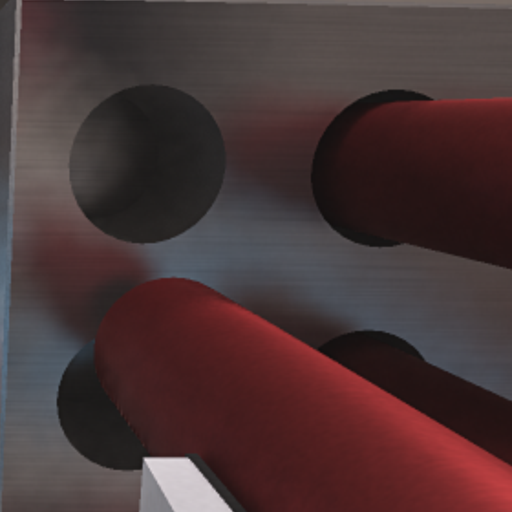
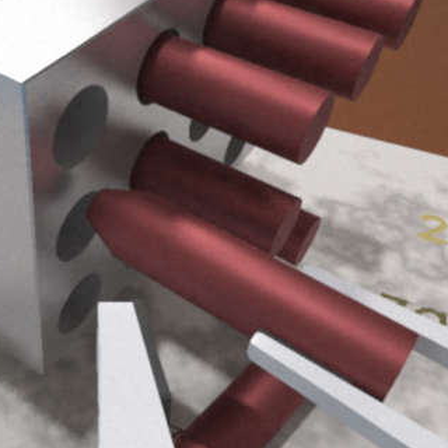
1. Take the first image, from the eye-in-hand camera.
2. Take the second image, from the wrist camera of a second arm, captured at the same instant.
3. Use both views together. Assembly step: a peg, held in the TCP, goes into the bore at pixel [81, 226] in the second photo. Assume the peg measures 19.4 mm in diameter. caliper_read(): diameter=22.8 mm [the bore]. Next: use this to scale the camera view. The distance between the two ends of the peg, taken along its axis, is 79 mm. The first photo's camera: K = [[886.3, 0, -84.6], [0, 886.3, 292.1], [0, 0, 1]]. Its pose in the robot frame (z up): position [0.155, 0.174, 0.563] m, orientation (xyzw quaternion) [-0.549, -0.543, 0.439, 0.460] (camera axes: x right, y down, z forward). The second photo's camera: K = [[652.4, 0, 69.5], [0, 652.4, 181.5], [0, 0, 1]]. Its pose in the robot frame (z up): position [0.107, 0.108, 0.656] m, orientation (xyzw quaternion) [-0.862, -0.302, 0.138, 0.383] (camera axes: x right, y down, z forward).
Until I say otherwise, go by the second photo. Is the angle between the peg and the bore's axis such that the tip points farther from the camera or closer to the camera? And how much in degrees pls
0.4 degrees closer

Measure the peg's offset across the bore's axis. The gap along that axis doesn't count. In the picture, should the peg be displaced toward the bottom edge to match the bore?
Yes

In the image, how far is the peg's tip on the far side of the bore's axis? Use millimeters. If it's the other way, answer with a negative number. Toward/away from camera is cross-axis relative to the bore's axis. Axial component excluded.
-10.2

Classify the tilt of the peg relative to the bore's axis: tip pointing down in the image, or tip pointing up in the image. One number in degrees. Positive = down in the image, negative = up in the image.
-1.0

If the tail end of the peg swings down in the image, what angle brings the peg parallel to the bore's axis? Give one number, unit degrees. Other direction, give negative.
-1.0

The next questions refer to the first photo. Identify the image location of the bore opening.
[131, 400]

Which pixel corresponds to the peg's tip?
[144, 328]

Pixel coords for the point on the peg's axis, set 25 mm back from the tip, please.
[202, 382]

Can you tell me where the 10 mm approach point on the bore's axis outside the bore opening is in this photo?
[150, 422]

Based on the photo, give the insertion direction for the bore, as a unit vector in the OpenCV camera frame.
[-0.02, -0.19, 0.98]

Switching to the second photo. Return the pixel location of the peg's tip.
[97, 205]

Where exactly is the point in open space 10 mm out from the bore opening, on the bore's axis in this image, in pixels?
[109, 242]

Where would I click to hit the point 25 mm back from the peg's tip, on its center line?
[177, 249]

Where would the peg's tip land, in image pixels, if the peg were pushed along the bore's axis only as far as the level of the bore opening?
[79, 195]

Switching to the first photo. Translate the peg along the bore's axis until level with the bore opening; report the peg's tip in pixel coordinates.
[132, 318]
